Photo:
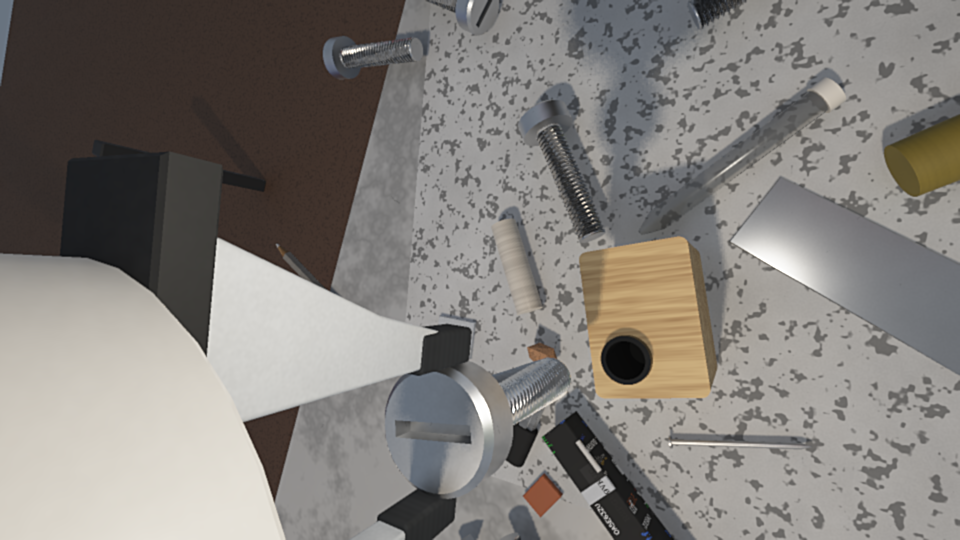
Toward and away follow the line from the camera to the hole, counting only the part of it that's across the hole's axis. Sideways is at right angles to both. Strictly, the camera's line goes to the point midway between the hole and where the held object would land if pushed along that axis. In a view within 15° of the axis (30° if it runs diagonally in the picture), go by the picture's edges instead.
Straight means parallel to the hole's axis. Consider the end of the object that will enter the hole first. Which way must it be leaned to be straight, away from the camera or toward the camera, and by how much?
Toward the camera, 2°
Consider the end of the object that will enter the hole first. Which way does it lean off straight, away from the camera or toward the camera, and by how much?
Away from the camera, 2°
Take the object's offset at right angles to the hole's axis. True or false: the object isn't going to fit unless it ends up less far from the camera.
True
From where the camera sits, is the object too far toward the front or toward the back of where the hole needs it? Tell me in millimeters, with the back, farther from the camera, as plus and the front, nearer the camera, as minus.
+20 mm
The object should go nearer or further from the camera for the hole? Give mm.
Nearer, 20 mm.
